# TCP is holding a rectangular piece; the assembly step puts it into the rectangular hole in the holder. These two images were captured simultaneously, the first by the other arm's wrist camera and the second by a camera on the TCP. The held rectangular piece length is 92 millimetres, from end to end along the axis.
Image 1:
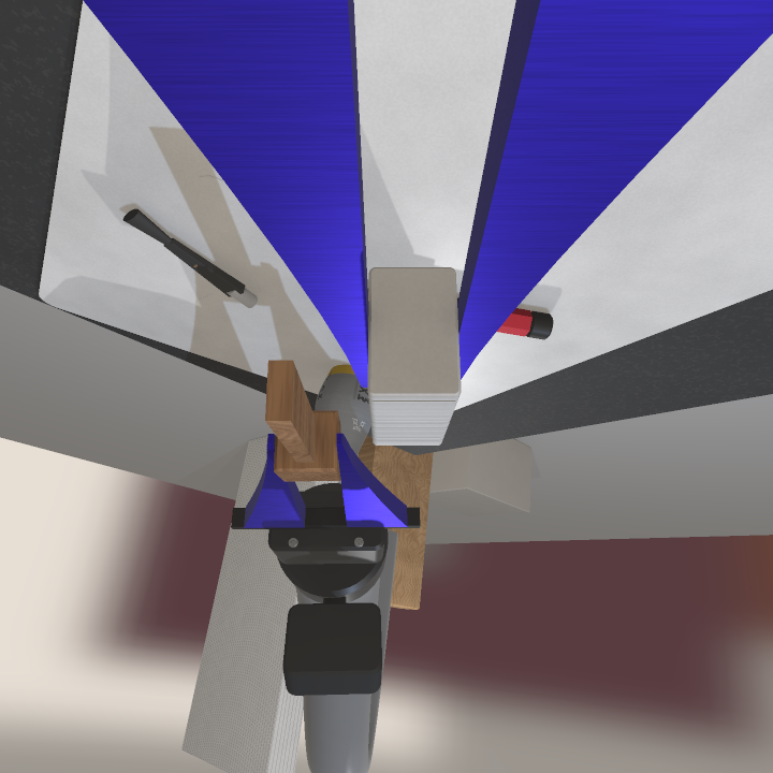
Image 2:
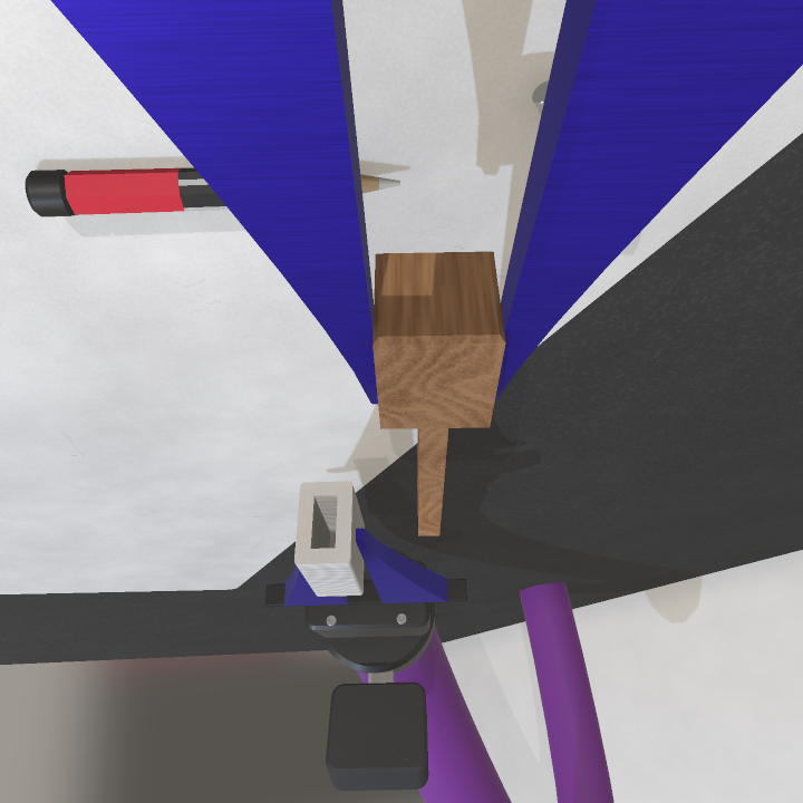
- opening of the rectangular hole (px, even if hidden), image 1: (406, 393)
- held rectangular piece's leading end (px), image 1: (279, 390)
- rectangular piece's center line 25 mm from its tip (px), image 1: (292, 414)
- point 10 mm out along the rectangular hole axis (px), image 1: (405, 405)
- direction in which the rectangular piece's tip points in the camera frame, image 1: [0.03, -0.28, -0.96]
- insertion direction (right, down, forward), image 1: [0.00, -0.33, -0.95]
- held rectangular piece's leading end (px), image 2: (428, 511)
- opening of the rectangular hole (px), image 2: (324, 521)
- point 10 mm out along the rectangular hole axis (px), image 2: (318, 508)
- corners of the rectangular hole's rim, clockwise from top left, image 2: (314, 495), (337, 495), (335, 547), (310, 548)
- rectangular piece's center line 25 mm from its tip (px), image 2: (429, 471)
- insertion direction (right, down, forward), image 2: [0.05, 0.53, 0.85]
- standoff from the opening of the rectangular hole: 1.7 mm
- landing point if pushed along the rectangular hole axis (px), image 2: (428, 513)
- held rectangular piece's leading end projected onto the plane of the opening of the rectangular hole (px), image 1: (278, 387)

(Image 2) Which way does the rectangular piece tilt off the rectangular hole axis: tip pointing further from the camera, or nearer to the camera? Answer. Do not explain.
nearer

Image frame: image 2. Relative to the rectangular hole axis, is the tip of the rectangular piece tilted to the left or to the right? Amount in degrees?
2° left

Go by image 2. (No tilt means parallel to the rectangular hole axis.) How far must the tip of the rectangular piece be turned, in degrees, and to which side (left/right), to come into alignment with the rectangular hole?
2 degrees, right
